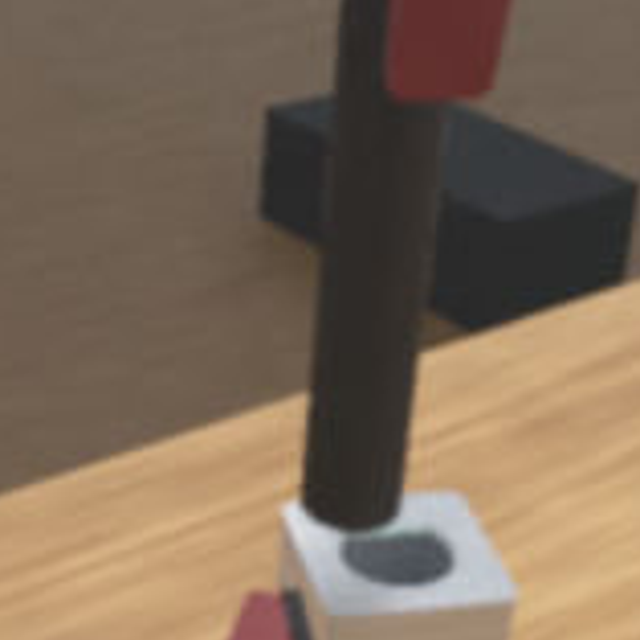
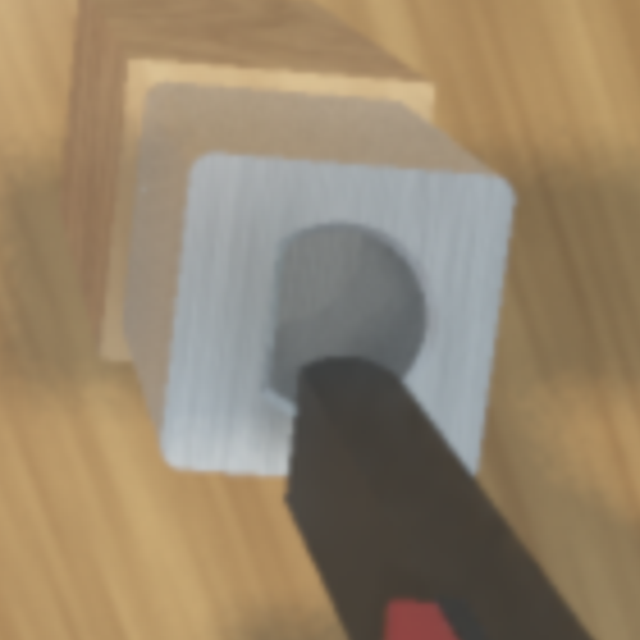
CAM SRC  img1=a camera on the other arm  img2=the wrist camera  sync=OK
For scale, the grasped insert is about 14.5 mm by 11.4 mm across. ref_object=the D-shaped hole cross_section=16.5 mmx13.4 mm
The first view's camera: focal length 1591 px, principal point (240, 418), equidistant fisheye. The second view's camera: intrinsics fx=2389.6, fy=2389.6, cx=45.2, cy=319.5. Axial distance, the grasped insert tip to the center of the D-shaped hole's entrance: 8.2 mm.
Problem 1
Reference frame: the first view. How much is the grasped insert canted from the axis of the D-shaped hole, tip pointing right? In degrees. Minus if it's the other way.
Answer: 0
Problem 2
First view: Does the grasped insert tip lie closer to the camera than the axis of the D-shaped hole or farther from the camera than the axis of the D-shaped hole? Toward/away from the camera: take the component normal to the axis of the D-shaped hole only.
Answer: Closer
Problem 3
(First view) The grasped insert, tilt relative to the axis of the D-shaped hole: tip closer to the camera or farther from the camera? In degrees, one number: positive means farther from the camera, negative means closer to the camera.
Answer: 0
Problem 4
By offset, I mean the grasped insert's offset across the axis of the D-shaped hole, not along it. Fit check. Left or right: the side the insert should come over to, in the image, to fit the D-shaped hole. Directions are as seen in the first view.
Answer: Right
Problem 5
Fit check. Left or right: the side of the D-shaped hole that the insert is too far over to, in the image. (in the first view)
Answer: Left
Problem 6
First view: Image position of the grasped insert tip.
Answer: (349, 505)
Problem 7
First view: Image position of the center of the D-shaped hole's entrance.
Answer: (397, 550)
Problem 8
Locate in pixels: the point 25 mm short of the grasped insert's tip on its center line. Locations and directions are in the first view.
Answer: (366, 347)
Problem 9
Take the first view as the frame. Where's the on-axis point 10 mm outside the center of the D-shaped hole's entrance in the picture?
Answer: (405, 491)
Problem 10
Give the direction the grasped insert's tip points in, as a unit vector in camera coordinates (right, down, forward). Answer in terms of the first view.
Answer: [-0.05, 0.87, 0.50]
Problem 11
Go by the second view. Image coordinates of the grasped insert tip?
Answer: (338, 436)
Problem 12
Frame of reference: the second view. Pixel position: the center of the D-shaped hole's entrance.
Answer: (336, 324)
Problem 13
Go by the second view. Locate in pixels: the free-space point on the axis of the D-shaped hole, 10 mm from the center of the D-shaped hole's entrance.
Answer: (355, 352)
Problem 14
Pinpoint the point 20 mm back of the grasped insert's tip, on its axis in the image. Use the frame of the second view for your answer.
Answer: (381, 510)
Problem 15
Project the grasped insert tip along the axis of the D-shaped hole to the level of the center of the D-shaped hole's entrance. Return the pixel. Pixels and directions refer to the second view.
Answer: (323, 410)
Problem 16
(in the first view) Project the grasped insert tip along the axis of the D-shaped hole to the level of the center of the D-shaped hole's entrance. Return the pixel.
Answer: (344, 554)
